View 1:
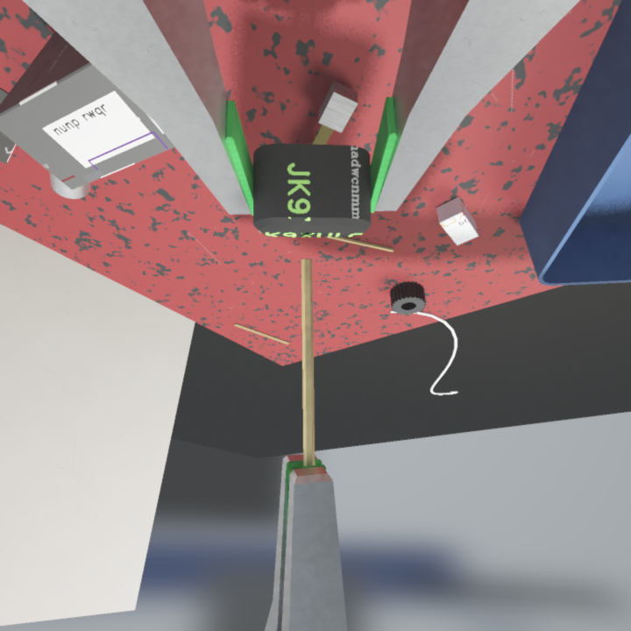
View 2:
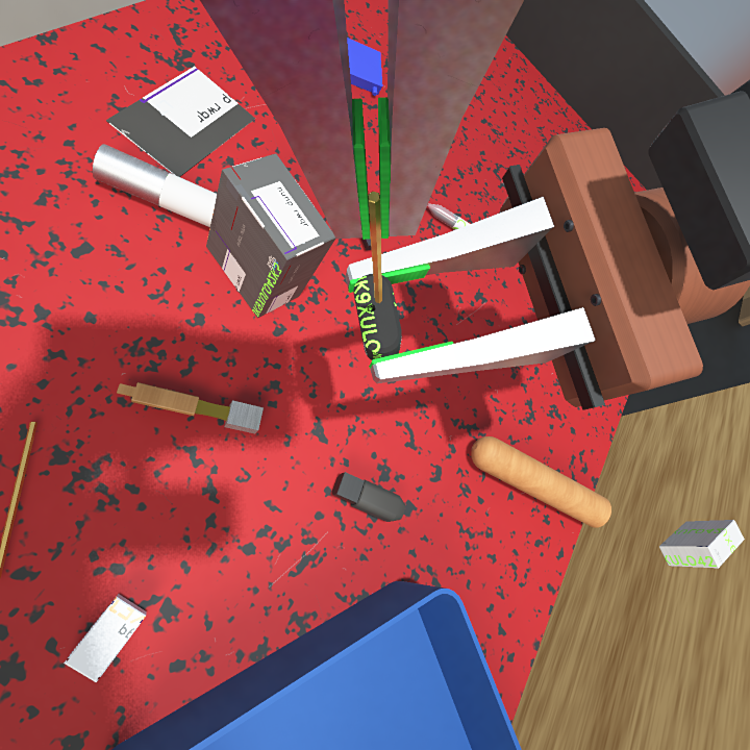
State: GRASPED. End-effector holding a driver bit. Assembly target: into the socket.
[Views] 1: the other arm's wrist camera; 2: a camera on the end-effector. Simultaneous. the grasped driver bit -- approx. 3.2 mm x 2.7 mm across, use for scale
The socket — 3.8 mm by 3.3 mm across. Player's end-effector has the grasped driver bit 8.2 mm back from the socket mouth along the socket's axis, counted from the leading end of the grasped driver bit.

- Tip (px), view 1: (306, 259)
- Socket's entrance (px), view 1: (306, 233)
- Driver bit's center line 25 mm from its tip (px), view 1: (307, 347)
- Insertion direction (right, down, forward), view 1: [-0.01, -1.00, 0.04]
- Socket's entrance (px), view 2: (371, 308)
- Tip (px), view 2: (378, 299)
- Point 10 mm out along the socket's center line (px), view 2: (370, 299)
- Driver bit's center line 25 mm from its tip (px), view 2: (377, 274)
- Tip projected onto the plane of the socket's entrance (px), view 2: (378, 306)
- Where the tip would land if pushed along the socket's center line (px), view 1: (306, 230)
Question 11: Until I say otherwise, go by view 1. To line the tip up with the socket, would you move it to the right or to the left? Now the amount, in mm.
Left, 0.2 mm
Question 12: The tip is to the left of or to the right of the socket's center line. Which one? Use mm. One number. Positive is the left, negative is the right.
-0.2
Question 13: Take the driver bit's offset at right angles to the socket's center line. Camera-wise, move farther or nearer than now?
Farther
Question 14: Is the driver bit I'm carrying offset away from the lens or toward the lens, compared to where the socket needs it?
It's offset toward the lens.
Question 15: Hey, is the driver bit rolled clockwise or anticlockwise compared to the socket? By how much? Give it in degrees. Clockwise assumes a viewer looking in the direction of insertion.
Hard to tell from this view: probably between 22° clockwise and 9° anticlockwise. I'd look again from closer, or from another side.
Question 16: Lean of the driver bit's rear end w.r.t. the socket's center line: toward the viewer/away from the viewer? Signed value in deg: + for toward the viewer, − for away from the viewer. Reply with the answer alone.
0
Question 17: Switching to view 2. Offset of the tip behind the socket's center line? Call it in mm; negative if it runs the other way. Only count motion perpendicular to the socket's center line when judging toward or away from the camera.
0.4
